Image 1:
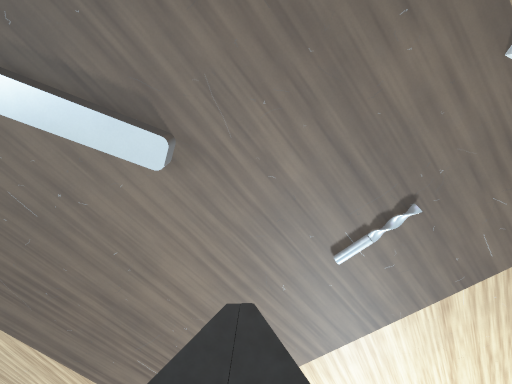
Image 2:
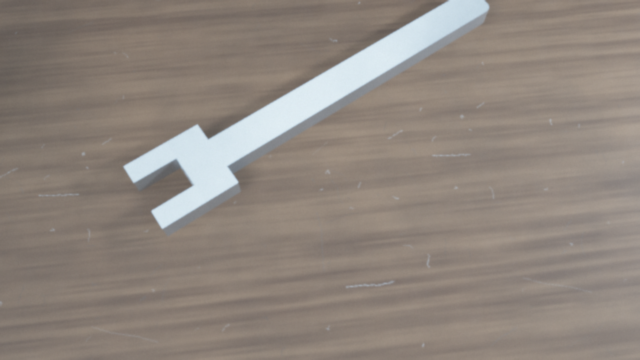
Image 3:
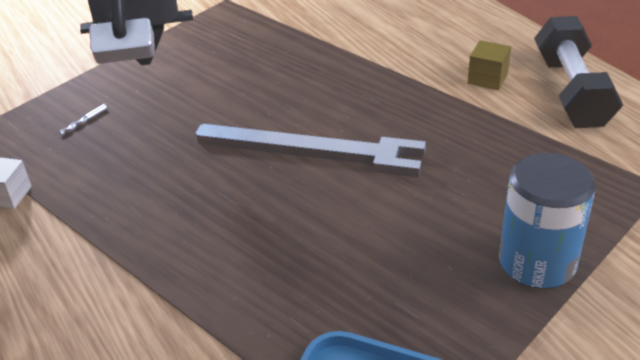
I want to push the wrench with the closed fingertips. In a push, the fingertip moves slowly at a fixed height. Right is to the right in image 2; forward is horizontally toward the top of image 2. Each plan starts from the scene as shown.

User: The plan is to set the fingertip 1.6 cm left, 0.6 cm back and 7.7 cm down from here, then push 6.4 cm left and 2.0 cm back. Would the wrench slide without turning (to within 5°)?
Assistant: Yes

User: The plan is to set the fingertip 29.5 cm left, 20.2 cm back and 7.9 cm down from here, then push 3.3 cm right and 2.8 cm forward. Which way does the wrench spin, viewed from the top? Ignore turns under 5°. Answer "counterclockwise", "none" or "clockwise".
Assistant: none

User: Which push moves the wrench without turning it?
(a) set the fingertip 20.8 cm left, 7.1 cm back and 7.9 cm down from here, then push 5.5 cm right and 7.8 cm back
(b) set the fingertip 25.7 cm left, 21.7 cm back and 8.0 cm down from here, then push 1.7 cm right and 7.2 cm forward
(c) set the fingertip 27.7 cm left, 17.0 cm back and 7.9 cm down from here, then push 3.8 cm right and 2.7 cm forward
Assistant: (c)

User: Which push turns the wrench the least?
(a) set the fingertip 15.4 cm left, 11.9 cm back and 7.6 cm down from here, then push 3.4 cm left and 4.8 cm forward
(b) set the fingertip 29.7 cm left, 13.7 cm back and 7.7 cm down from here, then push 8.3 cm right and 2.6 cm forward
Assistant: (b)
